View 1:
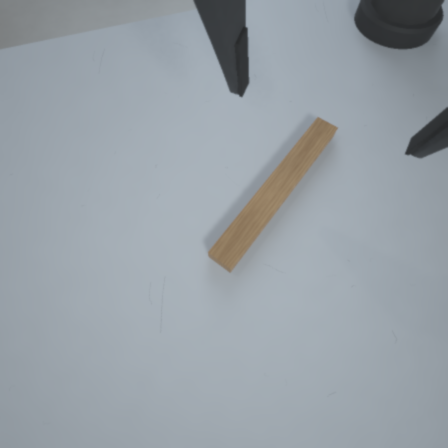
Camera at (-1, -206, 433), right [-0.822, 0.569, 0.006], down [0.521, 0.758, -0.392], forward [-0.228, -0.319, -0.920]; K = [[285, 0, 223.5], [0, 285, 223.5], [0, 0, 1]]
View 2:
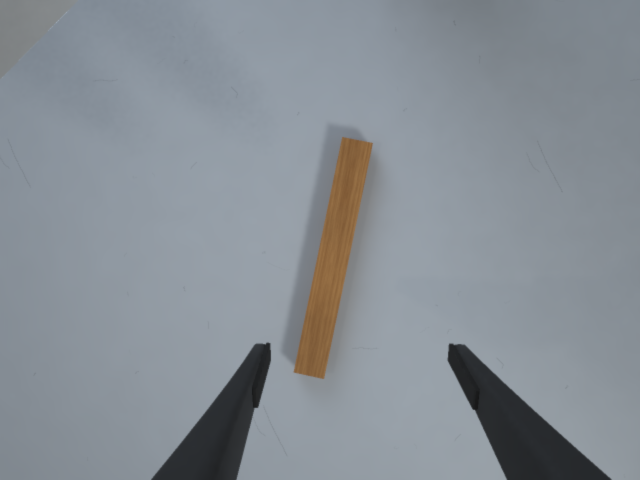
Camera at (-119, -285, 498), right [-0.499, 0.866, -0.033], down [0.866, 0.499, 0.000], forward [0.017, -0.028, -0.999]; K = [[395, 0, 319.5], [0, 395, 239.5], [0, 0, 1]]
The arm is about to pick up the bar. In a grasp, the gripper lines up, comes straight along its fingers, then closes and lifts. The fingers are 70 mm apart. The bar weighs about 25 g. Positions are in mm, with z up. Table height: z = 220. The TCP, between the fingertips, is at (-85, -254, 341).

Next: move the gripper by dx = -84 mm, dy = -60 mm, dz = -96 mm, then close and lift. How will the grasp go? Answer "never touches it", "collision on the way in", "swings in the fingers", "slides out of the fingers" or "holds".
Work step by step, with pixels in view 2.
Open fingertips: (279, 149) and (388, 147)
Their height above the table: 25 mm
Way in: clear.
Between the pads: nothing. They close 12 mm short of it.
Answer: never touches it
